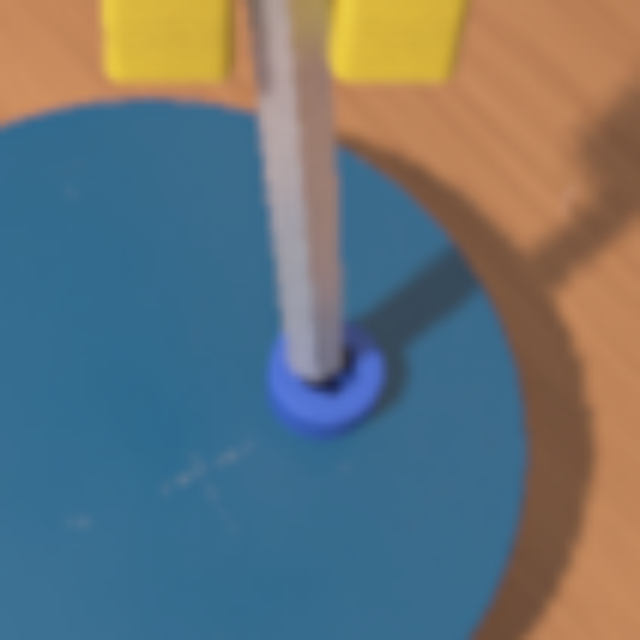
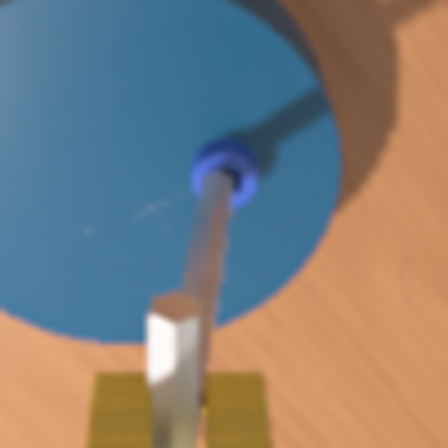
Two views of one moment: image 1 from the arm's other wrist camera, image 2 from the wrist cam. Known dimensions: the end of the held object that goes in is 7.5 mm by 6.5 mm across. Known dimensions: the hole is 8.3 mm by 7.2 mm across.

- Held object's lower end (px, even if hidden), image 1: x=315, y=355
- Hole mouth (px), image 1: x=327, y=367
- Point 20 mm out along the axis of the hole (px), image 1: x=345, y=295
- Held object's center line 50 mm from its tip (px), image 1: x=298, y=127
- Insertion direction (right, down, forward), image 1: [0.01, 0.52, 0.85]
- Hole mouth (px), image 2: x=225, y=182
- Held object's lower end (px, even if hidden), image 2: x=218, y=183
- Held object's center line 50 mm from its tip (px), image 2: x=193, y=332
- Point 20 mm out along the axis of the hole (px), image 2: x=229, y=236
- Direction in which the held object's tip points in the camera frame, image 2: [0.12, -0.69, 0.72]
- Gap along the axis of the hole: 2 mm
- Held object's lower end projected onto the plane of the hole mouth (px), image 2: x=217, y=179
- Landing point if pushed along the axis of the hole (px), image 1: x=313, y=361

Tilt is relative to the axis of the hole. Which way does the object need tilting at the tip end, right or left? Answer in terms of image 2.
Left

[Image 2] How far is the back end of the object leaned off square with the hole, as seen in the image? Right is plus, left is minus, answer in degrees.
-7°

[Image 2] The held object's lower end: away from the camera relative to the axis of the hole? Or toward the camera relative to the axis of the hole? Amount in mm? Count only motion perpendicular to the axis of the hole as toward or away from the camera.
Toward, 1 mm

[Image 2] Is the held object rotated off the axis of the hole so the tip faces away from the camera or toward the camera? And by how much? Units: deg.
Away, 1°

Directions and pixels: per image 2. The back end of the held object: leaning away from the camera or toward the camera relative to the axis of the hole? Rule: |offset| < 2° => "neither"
neither

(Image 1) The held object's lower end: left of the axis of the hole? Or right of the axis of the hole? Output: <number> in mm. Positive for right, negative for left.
-2

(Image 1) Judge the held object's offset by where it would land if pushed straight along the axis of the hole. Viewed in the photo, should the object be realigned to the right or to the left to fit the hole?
Right
